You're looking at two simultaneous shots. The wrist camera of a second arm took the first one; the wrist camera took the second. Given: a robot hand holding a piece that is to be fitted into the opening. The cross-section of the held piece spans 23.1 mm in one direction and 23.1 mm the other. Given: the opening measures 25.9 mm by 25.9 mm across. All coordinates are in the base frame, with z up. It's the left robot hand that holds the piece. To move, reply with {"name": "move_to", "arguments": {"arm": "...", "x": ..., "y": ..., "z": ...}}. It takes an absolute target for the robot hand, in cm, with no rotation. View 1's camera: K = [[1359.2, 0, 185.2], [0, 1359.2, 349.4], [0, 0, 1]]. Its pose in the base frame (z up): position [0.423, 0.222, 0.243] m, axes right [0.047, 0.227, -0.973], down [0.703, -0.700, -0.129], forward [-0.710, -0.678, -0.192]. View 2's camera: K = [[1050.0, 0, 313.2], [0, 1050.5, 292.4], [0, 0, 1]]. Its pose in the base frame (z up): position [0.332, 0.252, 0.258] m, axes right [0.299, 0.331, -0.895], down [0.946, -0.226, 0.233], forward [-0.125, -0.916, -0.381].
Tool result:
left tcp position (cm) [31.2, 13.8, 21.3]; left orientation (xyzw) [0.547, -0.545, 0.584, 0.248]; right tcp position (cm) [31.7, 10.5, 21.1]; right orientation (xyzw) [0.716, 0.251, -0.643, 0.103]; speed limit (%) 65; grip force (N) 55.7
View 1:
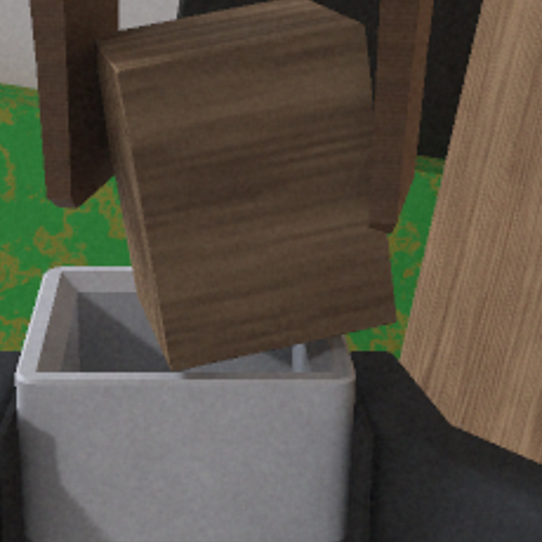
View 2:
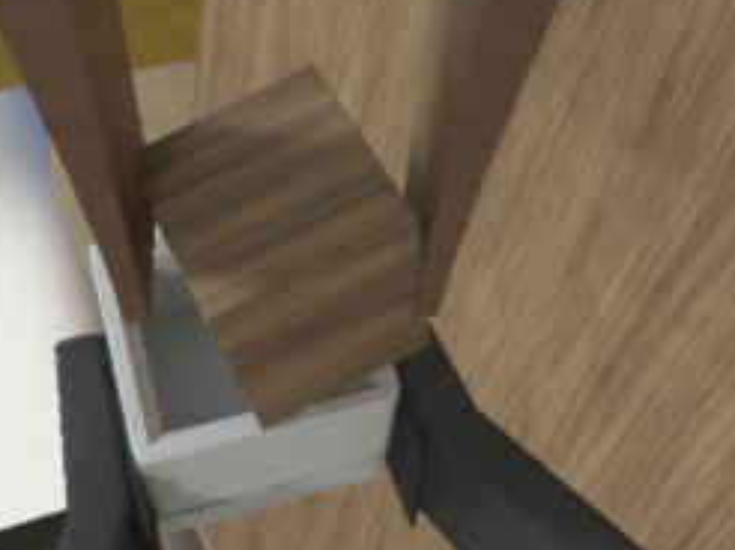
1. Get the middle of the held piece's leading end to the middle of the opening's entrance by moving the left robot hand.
{"name": "move_to", "arguments": {"arm": "left", "x": 30.9, "y": 13.3, "z": 22.0}}
